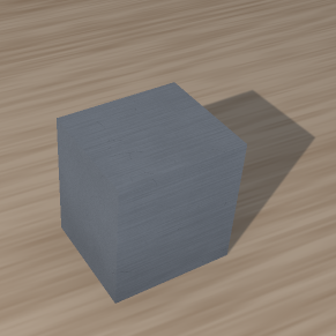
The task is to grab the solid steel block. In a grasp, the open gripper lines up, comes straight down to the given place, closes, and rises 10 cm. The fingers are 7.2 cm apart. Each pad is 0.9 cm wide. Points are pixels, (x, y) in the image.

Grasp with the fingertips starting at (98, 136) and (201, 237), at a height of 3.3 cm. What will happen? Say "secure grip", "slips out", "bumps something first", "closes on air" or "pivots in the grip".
secure grip
